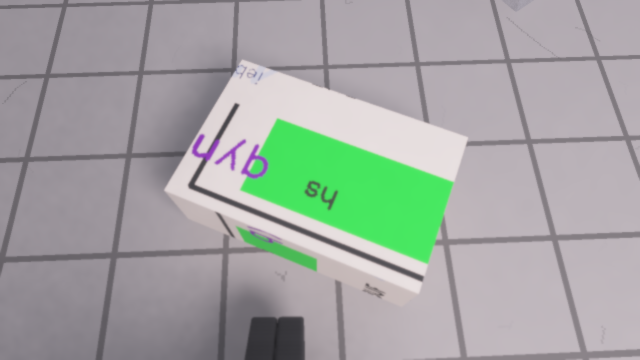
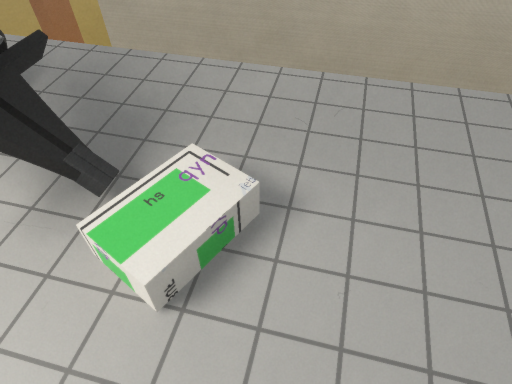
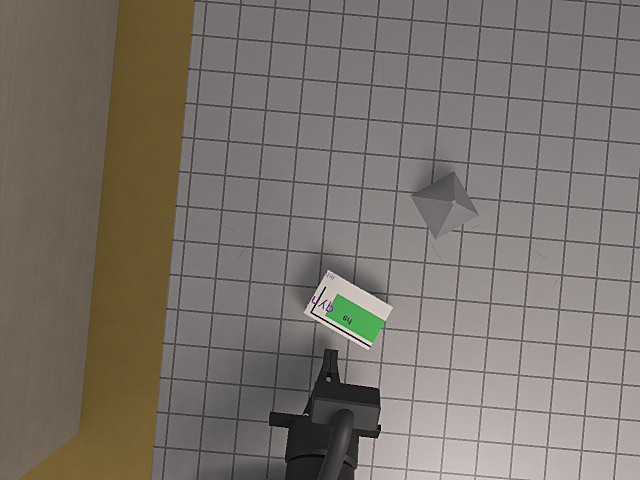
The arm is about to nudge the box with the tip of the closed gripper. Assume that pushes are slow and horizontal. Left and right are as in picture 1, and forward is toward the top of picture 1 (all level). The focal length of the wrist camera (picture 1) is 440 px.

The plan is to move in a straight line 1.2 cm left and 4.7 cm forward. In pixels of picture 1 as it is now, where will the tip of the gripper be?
(243, 168)

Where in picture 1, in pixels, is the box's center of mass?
(320, 180)

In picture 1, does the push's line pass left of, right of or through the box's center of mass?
Left of it

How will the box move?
It slides, and turns clockwise by about 30° (seen from above).

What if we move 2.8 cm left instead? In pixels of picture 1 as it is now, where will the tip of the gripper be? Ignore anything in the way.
(168, 334)
